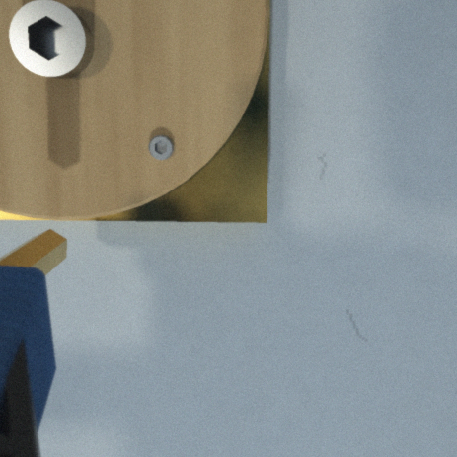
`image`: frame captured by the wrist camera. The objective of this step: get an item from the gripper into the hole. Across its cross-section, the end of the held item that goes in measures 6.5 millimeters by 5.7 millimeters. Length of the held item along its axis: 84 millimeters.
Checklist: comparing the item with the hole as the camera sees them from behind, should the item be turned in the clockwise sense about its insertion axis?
No
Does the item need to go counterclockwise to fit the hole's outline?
Yes
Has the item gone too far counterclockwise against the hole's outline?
No
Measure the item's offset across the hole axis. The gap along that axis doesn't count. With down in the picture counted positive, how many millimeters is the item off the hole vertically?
35.1 mm
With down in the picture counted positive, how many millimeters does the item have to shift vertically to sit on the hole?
-35.1 mm
